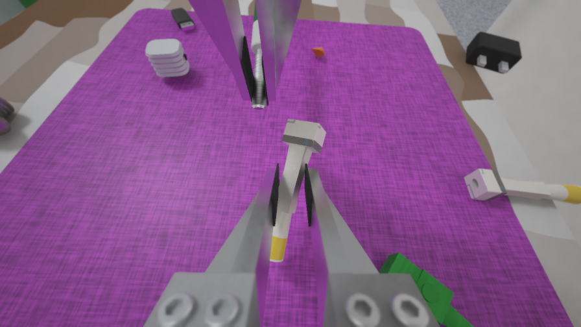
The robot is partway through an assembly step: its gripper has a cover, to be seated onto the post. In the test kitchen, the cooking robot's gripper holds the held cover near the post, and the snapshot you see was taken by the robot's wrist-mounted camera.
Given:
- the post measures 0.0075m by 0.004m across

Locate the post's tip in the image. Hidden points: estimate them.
(258, 108)
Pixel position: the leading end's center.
(307, 125)
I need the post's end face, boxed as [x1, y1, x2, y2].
[253, 107, 263, 109]
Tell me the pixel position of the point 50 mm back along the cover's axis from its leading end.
(282, 213)
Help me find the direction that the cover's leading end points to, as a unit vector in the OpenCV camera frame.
[0.28, -0.96, 0.07]
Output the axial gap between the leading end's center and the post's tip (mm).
6 mm
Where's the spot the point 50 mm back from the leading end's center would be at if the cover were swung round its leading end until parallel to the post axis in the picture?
(312, 217)
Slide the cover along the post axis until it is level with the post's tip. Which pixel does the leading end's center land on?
(307, 116)
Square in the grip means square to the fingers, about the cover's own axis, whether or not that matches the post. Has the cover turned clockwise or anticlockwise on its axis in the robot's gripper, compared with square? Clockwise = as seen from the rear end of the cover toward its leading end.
anticlockwise
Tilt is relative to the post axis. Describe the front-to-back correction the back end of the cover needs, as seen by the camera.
Leaning toward the camera
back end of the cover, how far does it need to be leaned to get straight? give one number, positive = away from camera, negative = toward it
-20°
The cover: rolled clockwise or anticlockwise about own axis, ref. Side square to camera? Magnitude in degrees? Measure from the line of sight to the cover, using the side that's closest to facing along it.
anticlockwise, 24 deg
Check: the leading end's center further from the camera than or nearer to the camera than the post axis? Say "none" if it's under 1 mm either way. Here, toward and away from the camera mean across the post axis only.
further
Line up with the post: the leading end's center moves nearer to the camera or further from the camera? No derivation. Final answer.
nearer
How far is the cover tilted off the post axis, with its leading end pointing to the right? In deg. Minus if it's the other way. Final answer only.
16
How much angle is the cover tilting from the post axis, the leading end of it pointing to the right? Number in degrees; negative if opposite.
16
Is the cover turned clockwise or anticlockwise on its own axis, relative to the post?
anticlockwise
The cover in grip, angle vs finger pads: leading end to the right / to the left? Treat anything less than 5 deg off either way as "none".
right
